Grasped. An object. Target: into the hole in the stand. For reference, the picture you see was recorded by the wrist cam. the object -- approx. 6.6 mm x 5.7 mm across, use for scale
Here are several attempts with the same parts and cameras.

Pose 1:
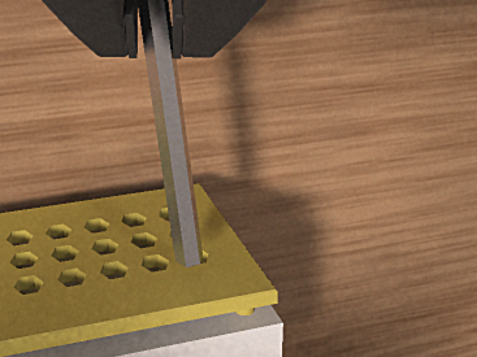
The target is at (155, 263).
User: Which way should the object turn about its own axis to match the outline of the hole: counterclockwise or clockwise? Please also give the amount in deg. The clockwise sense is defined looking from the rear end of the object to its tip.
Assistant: 2° counterclockwise
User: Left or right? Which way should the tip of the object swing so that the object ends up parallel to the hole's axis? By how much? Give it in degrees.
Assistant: 7° left
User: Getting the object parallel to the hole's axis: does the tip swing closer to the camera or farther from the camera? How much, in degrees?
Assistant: 2° closer
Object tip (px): (189, 259)

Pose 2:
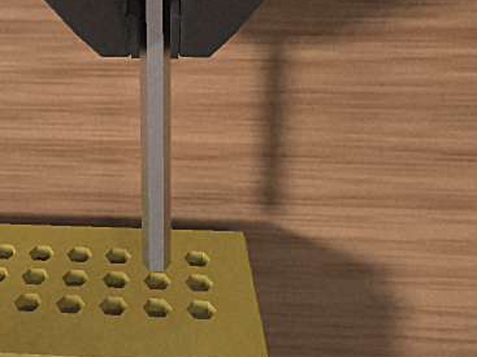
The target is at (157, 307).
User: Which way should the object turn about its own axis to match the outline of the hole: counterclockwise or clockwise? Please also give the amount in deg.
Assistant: 0°
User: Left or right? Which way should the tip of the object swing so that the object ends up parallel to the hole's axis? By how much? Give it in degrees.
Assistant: 0°
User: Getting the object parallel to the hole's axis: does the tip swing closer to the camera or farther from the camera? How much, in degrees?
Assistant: 0°
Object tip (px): (156, 264)

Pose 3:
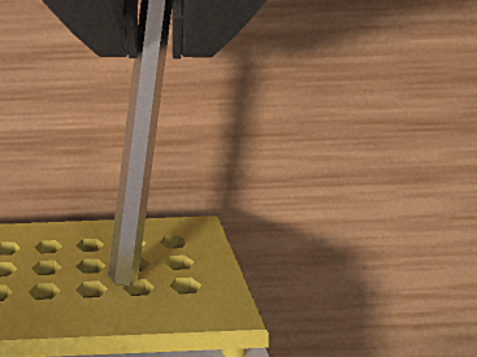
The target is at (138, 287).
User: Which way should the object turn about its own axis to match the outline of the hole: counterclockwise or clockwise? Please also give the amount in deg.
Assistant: 7° counterclockwise
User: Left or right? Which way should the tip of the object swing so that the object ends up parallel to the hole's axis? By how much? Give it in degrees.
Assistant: 8° right
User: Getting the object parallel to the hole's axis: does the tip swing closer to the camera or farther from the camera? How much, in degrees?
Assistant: 1° farther
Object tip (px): (122, 279)

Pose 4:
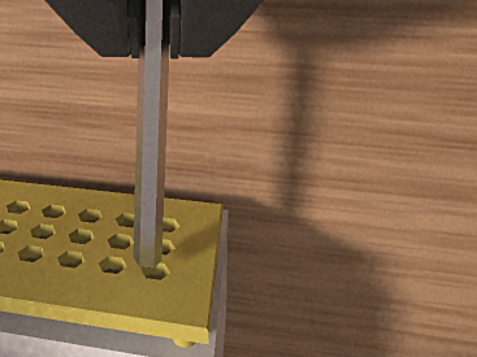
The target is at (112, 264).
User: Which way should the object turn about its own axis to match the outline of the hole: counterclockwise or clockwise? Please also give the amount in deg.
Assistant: 6° clockwise
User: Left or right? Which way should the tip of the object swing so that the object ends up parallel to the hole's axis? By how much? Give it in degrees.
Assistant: 2° right
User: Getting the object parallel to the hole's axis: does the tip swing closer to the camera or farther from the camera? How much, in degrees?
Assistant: 2° closer
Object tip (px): (147, 260)
